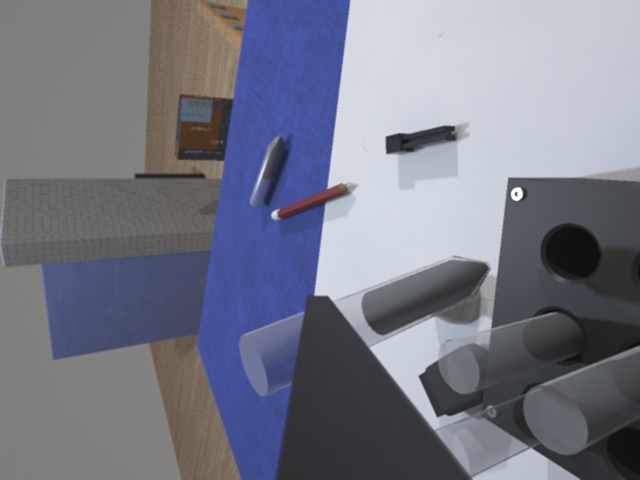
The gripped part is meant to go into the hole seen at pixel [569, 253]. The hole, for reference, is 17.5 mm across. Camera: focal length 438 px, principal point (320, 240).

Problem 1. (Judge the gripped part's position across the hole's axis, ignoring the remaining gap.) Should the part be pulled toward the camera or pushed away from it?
pulled

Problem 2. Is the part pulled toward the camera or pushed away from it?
pushed

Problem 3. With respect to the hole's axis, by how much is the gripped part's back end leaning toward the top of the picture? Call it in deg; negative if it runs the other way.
-9.8

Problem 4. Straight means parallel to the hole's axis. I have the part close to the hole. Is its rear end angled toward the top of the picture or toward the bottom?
Bottom
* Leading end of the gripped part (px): (485, 266)
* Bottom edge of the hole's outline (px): (575, 280)
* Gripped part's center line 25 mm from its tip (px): (433, 289)
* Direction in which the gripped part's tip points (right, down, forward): [0.83, -0.24, 0.50]
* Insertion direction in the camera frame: [0.86, -0.07, 0.50]
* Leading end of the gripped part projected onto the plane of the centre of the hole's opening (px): (520, 261)
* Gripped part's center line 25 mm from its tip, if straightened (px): (431, 275)
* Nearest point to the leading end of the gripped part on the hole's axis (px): (533, 259)
